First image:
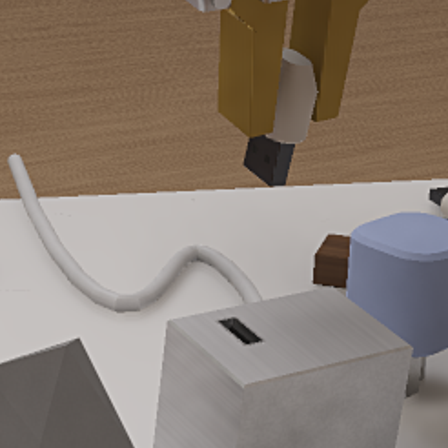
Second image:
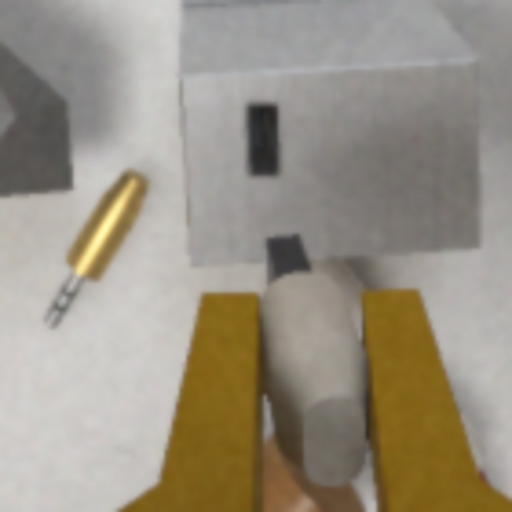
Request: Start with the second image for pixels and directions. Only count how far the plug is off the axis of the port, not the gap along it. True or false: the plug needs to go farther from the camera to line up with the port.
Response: False

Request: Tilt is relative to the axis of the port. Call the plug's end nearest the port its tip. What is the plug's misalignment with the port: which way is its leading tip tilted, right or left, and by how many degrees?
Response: Left, 5 degrees

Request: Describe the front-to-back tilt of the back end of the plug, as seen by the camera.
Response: Leaning away from the camera

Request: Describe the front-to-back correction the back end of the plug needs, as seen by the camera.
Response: Leaning toward the camera
